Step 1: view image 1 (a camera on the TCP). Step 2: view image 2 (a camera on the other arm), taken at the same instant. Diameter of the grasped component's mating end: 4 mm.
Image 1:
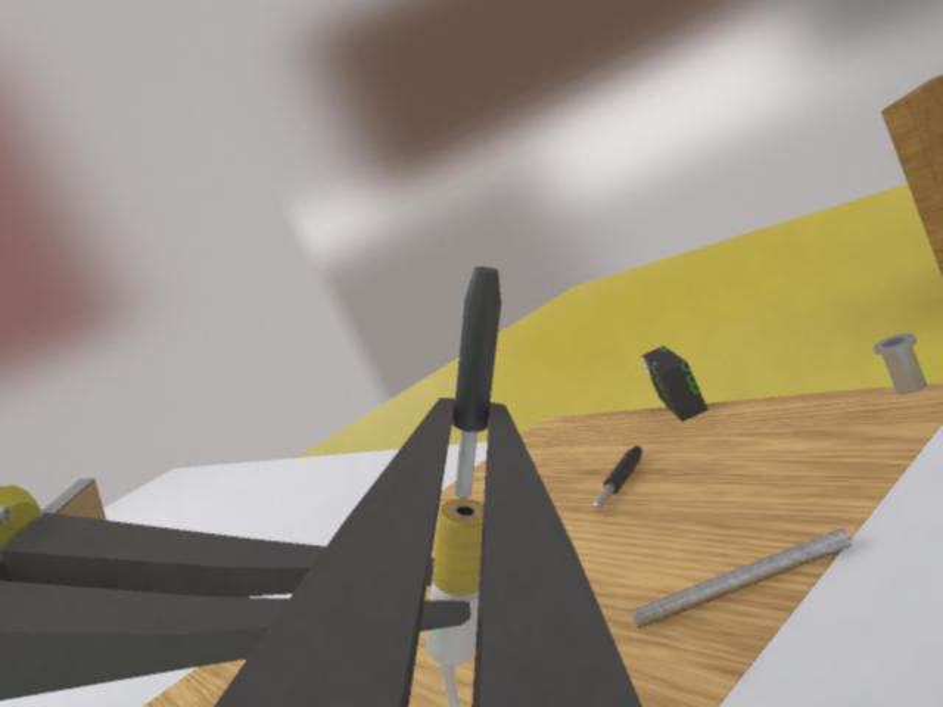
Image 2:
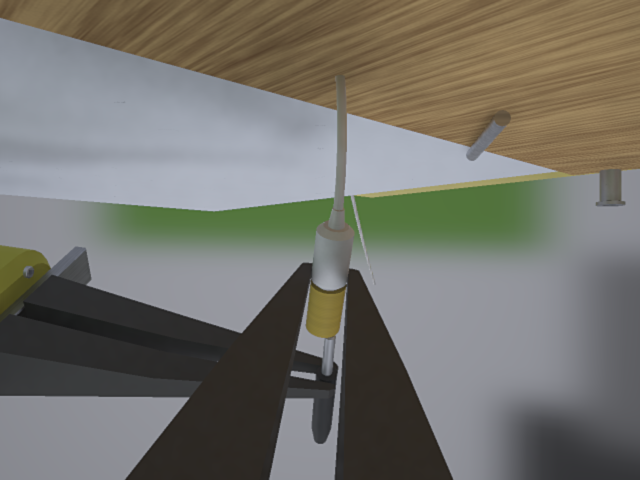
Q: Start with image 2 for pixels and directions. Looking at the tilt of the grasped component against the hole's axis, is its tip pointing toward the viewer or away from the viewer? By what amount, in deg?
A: 0 degrees
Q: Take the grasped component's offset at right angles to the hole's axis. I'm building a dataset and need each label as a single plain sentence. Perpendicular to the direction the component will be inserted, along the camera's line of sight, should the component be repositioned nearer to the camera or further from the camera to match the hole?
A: It should be repositioned further from the camera.
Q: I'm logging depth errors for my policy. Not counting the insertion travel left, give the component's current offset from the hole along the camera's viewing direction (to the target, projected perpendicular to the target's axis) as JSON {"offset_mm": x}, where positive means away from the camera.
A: {"offset_mm": -1.2}
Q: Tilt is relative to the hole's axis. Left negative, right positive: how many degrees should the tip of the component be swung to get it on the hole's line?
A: 2°
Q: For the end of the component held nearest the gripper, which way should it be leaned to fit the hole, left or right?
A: left
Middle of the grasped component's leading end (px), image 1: (462, 496)
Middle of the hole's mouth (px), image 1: (465, 511)
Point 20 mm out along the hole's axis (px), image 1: (474, 433)
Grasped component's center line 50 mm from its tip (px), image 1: (484, 287)
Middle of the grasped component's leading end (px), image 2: (330, 335)
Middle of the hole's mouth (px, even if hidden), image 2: (322, 327)
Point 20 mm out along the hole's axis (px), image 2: (317, 368)
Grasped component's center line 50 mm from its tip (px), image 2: (320, 432)
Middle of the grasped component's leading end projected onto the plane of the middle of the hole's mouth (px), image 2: (331, 330)
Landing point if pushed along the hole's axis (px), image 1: (461, 503)
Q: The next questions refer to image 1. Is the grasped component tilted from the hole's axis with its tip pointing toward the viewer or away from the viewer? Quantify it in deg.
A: Toward, 2 degrees
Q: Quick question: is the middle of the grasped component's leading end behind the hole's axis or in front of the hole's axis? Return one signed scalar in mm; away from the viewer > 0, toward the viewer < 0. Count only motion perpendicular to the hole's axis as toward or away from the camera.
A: 3.2
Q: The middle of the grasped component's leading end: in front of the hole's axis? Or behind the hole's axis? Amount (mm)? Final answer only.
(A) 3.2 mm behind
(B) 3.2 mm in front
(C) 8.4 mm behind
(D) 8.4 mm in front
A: A
